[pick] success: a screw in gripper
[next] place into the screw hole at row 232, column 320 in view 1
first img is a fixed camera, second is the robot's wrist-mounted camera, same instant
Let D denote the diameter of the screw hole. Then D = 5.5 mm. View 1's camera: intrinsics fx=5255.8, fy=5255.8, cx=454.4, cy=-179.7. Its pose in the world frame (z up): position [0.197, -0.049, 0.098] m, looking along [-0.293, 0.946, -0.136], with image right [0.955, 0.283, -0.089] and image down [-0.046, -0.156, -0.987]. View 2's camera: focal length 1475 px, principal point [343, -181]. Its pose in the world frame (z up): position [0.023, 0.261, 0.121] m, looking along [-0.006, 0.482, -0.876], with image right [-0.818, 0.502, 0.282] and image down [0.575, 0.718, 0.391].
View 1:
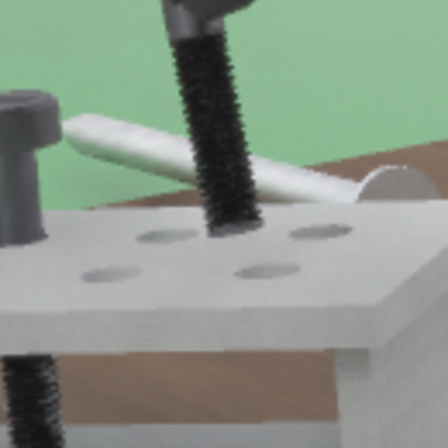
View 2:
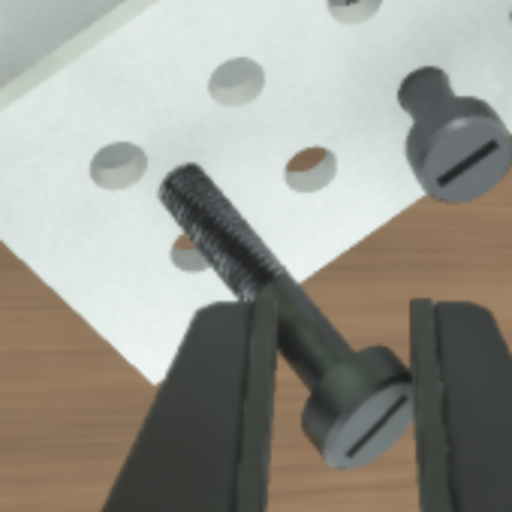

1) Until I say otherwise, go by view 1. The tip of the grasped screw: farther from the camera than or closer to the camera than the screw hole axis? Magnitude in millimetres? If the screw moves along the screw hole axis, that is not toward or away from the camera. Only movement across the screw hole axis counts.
Closer, 7.8 mm

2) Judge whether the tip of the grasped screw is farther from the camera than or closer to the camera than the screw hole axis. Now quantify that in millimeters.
Closer, 7.8 mm

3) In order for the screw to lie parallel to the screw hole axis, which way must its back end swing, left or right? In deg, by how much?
Right, 6°

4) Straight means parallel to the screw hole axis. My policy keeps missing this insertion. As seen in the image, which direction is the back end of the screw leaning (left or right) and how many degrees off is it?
Left, 6 degrees

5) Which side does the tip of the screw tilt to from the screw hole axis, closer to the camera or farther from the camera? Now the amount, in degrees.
Closer, 20°

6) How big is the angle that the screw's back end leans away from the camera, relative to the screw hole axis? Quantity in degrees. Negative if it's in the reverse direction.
20
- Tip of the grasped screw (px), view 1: [236, 231]
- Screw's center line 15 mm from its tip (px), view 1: [200, 52]
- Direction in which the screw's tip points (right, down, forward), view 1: [0.20, 0.96, -0.20]
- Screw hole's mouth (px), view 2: [198, 249]
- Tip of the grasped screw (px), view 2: [179, 183]
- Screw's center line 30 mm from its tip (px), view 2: [369, 416]
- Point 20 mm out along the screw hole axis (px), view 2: [243, 400]
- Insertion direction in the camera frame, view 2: [-0.28, -0.39, 0.88]
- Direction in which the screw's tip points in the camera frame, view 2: [-0.58, -0.45, 0.68]
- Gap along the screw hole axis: 2.5 mm
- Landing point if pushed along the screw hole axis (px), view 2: [175, 167]
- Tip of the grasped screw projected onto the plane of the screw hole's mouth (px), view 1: [239, 260]

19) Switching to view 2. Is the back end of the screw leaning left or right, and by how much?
Right, 17°
